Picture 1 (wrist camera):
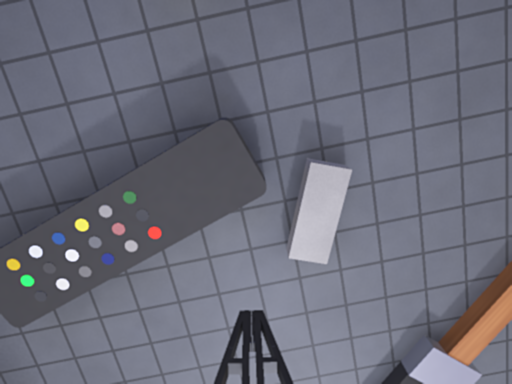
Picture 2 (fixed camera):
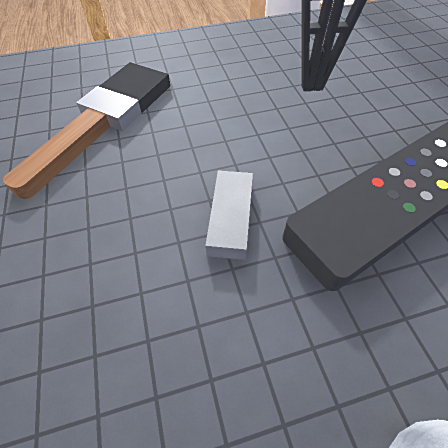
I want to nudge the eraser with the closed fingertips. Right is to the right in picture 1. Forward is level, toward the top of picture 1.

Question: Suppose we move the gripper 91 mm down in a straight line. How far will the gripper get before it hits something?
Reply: About 79 mm
